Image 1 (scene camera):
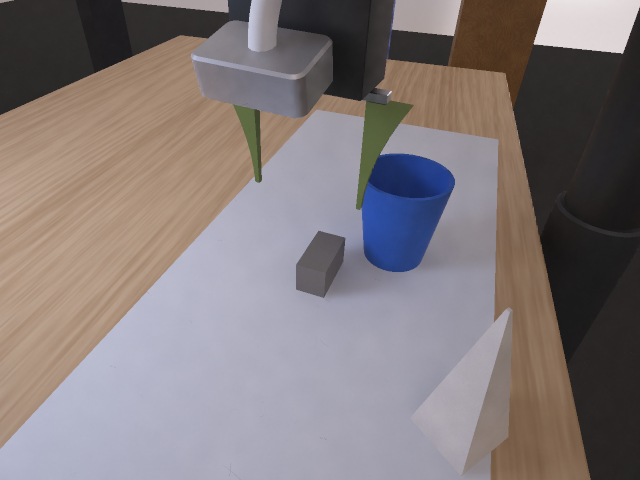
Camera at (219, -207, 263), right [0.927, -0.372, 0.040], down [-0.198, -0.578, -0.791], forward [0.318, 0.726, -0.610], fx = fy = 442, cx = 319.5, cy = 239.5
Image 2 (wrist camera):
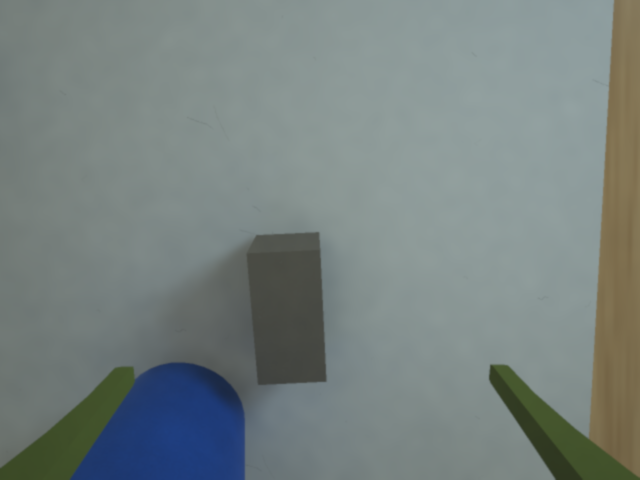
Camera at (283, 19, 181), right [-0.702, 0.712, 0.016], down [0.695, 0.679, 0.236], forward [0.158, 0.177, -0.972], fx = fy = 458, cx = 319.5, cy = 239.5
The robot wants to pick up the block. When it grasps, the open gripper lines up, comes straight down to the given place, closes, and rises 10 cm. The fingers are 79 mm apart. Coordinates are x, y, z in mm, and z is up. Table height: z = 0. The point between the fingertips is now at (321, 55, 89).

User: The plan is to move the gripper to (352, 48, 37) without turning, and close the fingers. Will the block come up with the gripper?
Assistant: No.
